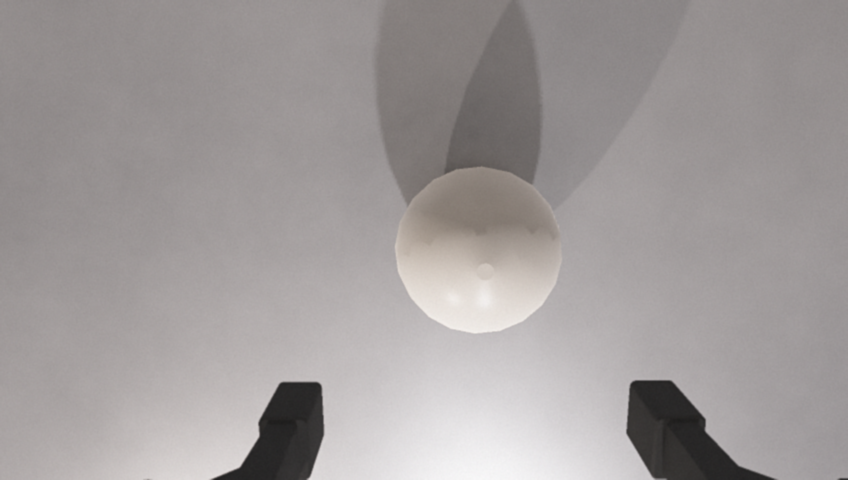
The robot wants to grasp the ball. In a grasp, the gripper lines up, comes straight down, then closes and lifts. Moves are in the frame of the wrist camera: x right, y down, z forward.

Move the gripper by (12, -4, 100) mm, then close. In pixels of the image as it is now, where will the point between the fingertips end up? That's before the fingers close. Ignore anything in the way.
(483, 328)

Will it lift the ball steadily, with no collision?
No.

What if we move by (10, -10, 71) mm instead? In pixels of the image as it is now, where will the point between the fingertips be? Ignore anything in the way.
(485, 325)

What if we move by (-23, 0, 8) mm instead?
(381, 400)

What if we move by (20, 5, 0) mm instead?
(556, 428)

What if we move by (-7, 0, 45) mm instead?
(441, 367)
